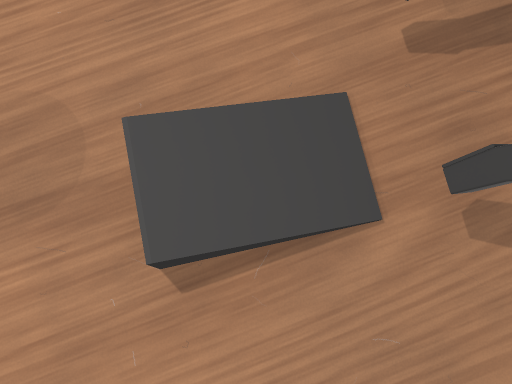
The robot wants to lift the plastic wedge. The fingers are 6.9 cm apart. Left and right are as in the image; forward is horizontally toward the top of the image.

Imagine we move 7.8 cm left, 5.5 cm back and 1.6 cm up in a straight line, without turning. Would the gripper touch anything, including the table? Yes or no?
No
